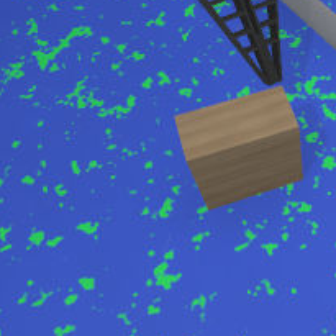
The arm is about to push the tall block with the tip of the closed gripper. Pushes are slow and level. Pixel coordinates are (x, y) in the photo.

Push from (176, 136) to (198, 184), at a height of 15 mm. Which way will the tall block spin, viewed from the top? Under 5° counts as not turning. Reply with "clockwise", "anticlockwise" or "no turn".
anticlockwise
